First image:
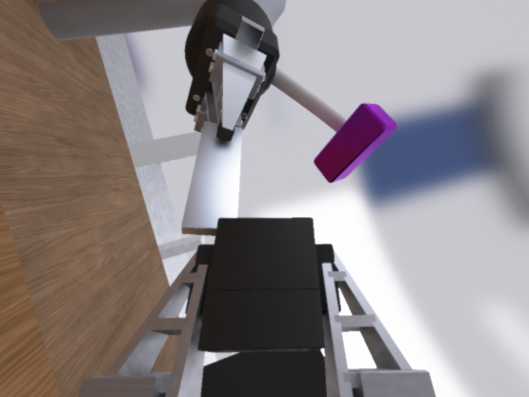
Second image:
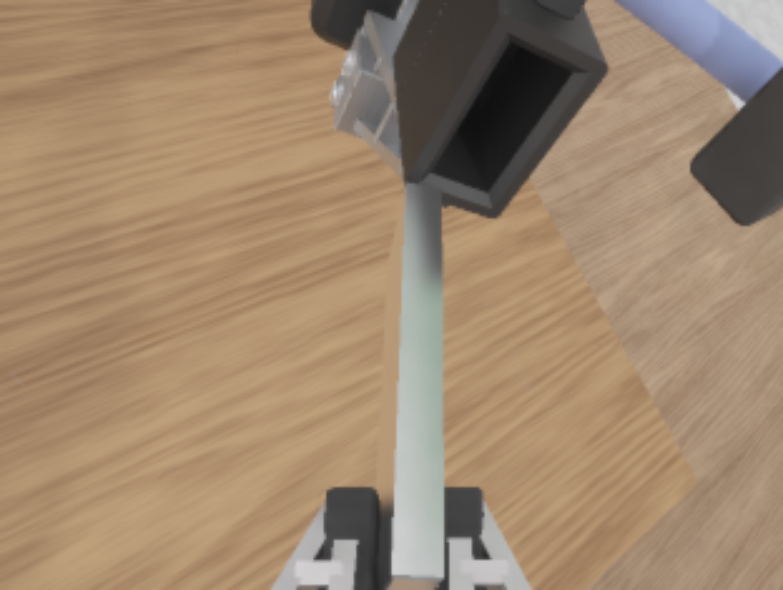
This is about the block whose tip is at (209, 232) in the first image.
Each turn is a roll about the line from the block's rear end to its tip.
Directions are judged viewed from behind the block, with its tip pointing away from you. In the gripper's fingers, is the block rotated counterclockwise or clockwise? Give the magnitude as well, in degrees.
clockwise, 12°
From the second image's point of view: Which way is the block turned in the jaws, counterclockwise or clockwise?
clockwise
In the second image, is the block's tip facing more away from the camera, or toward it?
away
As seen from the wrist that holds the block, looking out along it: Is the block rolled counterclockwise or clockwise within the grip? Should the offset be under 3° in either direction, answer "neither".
clockwise
